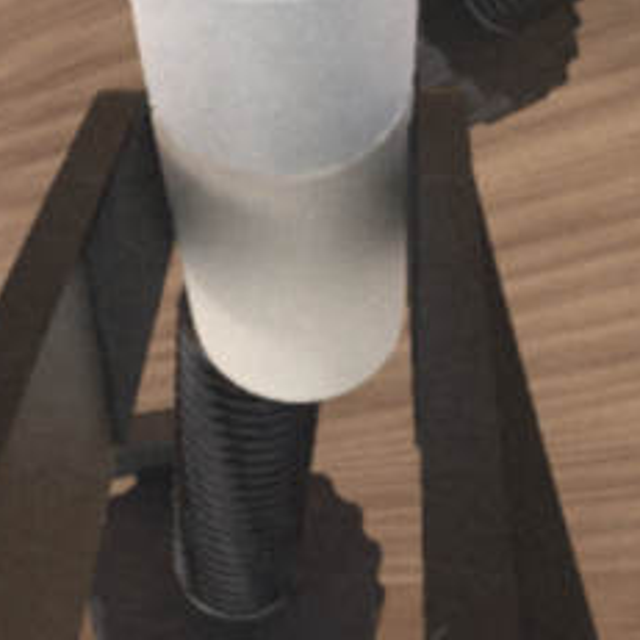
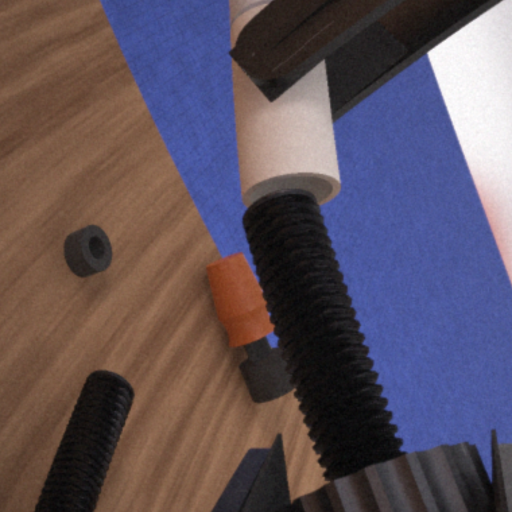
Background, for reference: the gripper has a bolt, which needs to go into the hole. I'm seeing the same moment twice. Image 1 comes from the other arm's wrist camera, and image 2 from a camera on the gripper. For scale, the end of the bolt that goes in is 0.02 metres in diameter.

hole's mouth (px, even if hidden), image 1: (298, 305)
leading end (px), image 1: (254, 309)
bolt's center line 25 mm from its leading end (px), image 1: (246, 416)
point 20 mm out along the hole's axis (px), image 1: (304, 371)
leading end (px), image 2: (279, 210)
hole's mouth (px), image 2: (291, 194)
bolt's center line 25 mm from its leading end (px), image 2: (307, 299)
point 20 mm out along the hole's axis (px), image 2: (301, 268)
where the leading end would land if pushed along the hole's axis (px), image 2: (276, 188)
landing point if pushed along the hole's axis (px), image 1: (251, 288)
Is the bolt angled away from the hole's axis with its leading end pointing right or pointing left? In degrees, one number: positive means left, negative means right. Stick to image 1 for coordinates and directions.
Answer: -7.4
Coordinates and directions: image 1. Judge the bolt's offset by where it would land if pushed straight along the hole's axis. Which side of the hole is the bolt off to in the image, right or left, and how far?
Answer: Left, 5.5 mm
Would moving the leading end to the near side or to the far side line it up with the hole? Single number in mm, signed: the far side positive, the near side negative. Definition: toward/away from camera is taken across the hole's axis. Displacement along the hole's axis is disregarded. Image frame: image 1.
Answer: -2.9
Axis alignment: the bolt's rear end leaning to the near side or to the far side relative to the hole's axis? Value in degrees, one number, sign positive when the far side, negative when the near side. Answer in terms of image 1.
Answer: -9.9
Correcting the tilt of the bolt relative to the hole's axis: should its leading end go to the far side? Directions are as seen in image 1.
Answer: no
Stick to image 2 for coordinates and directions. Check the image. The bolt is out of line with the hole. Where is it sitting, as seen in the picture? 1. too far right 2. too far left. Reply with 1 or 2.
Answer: 2
